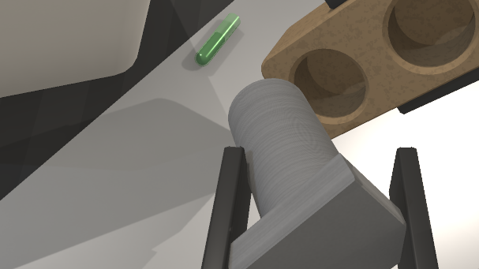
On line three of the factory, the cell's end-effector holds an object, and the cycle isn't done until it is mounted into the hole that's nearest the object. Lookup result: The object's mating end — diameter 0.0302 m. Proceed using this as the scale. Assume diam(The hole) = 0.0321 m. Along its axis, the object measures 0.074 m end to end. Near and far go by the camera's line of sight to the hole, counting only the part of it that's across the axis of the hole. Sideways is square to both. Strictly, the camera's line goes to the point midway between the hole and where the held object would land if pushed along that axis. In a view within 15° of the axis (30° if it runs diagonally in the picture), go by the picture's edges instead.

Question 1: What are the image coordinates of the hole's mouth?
(328, 88)
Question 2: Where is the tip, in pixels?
(267, 112)
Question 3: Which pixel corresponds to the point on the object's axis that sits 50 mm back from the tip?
(308, 199)
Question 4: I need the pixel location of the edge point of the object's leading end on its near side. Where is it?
(278, 81)
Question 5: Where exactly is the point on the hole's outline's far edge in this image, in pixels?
(312, 115)
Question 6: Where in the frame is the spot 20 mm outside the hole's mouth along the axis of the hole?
(316, 112)
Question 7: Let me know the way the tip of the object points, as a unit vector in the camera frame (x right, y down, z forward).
[-0.32, -0.64, 0.70]
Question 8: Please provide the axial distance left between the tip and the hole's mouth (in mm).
33.6 mm
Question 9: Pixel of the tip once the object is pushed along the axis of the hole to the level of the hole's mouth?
(292, 72)
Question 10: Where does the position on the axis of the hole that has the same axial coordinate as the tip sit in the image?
(308, 131)
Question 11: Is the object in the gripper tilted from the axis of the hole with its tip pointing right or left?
Left
